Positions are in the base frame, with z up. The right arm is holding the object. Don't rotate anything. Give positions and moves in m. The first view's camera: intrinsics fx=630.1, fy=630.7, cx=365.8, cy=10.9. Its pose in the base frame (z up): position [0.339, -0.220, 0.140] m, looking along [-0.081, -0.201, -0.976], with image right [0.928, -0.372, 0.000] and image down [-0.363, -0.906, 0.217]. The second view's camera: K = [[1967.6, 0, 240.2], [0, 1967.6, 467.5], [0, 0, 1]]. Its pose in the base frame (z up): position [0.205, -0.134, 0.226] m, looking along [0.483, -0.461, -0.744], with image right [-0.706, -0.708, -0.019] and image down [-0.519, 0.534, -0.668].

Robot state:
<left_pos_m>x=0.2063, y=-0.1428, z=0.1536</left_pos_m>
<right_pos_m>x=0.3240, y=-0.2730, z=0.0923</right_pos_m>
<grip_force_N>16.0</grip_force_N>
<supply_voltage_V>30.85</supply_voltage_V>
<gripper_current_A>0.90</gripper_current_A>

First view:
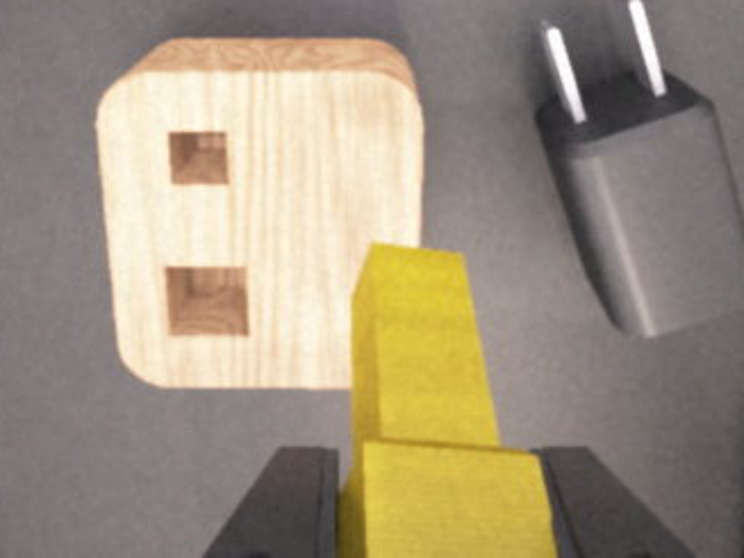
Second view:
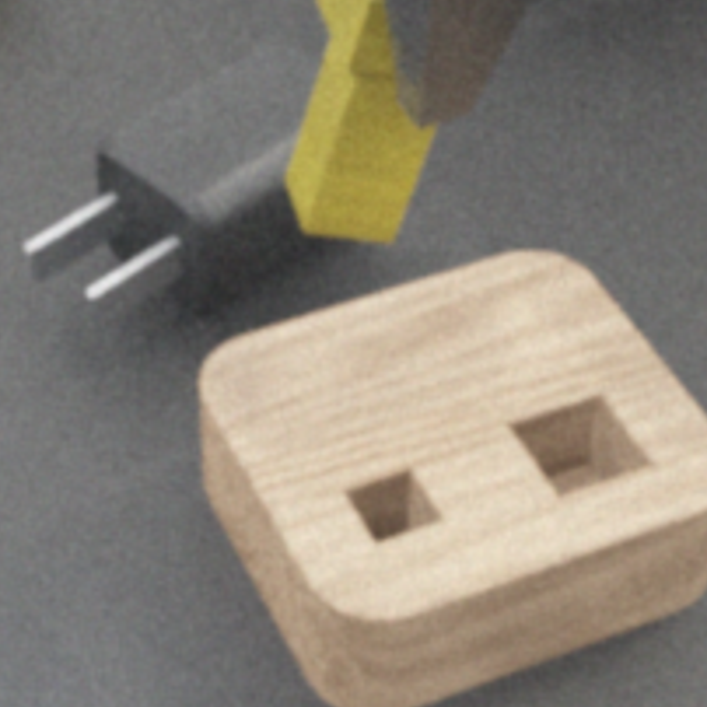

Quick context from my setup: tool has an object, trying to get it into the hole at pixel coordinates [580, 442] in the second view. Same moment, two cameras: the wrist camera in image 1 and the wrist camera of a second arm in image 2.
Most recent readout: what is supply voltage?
30.85 V
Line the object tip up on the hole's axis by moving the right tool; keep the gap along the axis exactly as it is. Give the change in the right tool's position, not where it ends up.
x=-0.0344, y=-0.0059, z=0.0000
